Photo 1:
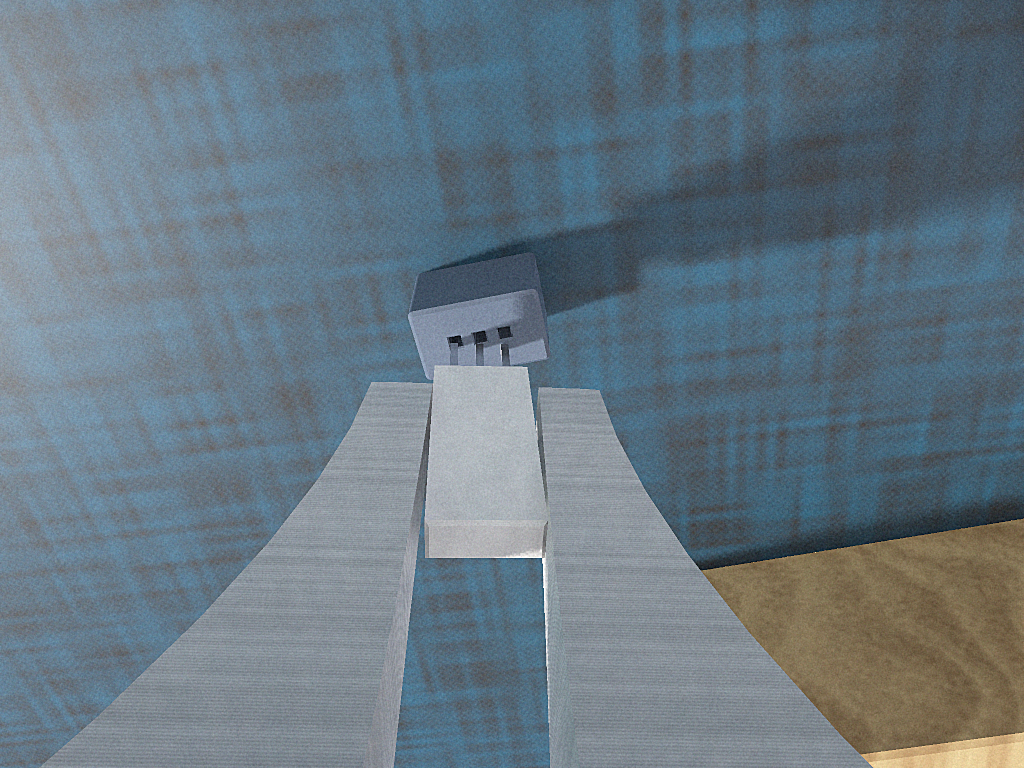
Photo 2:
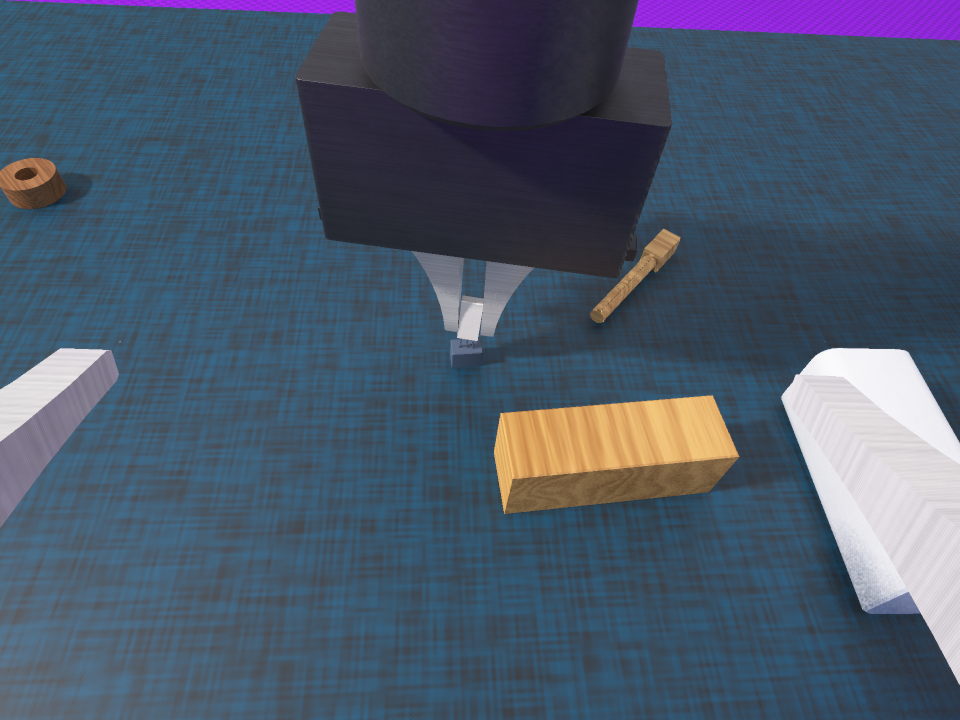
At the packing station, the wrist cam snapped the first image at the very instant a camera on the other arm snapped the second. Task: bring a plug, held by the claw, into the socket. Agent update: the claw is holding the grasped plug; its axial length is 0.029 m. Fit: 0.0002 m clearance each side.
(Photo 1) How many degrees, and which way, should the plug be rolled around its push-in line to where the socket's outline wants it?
14° counterclockwise.

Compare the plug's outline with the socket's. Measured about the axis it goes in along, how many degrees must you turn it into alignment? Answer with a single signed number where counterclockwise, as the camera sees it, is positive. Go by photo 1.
+14 degrees

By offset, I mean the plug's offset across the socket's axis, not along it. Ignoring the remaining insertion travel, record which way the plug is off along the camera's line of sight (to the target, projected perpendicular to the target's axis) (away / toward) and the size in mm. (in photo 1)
Away, 1 mm

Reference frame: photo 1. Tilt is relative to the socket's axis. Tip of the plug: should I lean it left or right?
Right.

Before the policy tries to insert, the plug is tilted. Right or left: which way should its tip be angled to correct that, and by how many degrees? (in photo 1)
Right, 2 degrees

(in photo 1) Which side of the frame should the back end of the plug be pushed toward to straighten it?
Left
